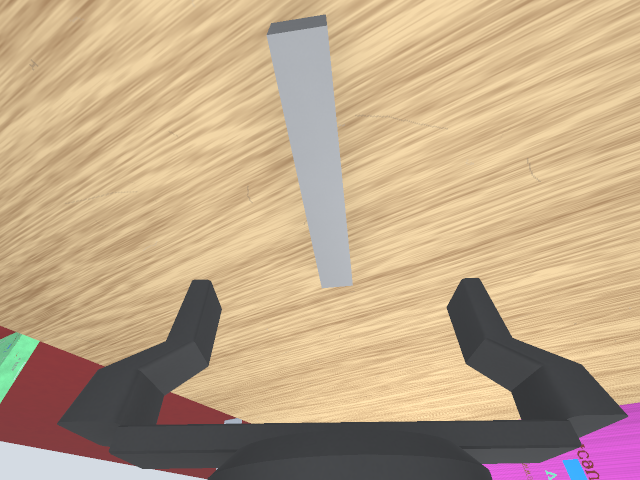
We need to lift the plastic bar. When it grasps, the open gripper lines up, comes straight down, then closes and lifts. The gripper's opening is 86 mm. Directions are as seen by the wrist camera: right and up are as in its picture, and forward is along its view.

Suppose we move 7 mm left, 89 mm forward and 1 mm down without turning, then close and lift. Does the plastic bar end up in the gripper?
Yes.

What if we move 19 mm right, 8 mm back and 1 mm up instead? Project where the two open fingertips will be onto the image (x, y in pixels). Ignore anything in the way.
[266, 297] and [519, 295]

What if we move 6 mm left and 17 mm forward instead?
[215, 288] and [422, 287]

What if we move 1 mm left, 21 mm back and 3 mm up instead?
[190, 297] and [478, 295]

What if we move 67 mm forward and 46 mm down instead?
[254, 356] and [404, 355]

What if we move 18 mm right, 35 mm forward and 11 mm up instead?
[280, 260] and [461, 259]

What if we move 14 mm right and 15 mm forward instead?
[262, 289] and [471, 288]
